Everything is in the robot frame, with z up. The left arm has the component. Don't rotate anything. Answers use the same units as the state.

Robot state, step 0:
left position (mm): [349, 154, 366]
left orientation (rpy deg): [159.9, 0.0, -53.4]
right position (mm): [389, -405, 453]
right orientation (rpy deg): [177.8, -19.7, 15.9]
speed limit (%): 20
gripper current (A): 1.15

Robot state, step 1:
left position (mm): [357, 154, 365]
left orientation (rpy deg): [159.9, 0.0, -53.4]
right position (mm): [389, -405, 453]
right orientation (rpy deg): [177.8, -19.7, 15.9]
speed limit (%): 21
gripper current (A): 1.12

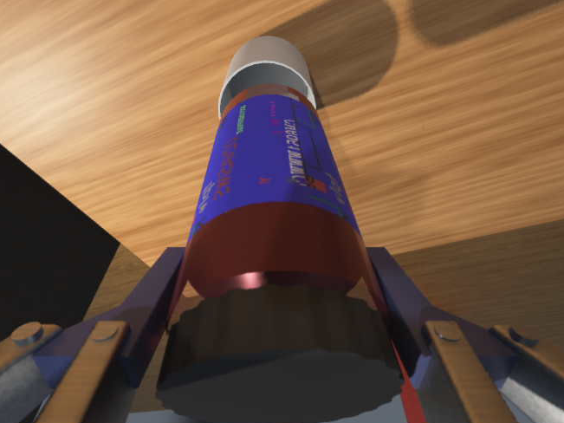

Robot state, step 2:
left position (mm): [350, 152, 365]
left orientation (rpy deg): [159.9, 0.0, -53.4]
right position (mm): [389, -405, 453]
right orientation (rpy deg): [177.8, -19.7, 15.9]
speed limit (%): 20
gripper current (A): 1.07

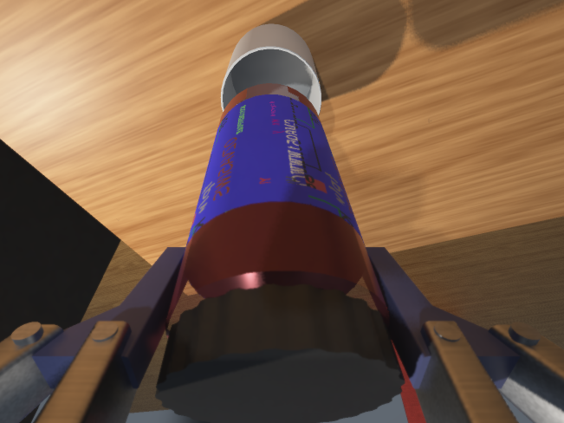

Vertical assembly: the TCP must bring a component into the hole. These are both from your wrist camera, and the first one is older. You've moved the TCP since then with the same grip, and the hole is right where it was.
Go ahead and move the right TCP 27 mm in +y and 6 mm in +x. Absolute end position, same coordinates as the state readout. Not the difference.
[395, -378, 453]
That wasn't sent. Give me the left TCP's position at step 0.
[349, 154, 366]
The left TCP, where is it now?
[350, 152, 365]
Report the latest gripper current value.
1.07 A
